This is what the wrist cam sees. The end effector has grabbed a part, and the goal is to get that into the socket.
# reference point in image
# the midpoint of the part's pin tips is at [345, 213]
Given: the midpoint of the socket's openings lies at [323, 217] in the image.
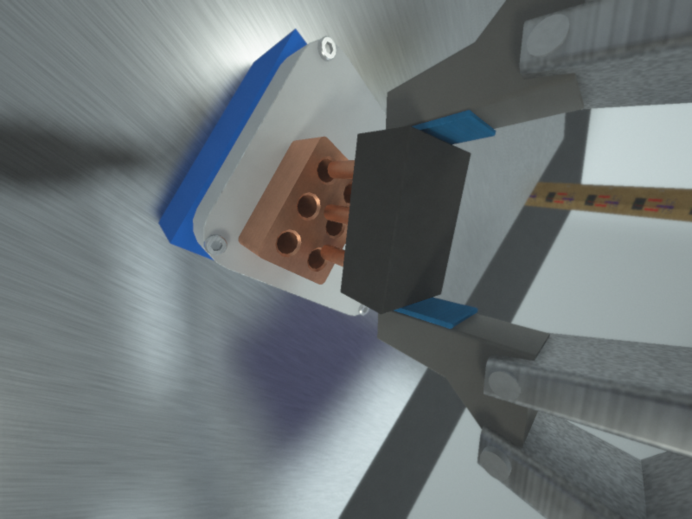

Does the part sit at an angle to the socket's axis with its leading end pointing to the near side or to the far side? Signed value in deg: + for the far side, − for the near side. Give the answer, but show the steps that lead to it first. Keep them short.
If it were straight, the part would be seen about 40° from end-on
It's seen about 41° from end-on
Its tail end leans 41 - 40 = 1° to the far side, so its leading end points to the near side
Final answer: -1
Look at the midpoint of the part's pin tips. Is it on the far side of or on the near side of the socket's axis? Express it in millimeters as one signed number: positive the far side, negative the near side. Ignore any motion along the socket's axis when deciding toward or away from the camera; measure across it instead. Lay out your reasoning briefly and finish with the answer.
Leading end at [345, 213], socket at [323, 217]
Gap along the axis ≈ 2.5 mm
Pushed straight in, it lands at [340, 212]
Its miss has a component of 16.1 px to the far side
Scale that way ≈ 2.57 px/mm
Offset = 16.1 / 2.57 = 6.3 mm
Final answer: 6.3
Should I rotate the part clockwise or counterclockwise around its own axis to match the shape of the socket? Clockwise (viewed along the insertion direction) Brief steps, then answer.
Across its leading end, its midline runs from [341, 255] to [350, 167]
Matched to the socket, that would run from [325, 252] to [364, 175]
So it's rolled about 28° counterclockwise
Final answer: Clockwise
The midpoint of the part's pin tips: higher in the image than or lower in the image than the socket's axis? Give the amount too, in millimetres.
2.8 mm higher
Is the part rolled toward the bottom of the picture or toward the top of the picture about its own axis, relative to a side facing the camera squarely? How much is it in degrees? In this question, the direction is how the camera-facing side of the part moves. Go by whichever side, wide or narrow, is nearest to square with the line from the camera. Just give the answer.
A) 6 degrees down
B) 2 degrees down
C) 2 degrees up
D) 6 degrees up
A
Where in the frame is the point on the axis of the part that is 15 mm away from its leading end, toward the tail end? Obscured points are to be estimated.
[381, 219]
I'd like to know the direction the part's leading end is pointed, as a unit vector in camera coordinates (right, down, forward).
[-0.65, -0.25, 0.72]
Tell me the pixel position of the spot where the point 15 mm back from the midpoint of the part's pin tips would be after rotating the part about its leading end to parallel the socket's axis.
[380, 220]
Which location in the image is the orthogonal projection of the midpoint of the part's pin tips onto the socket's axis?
[327, 218]
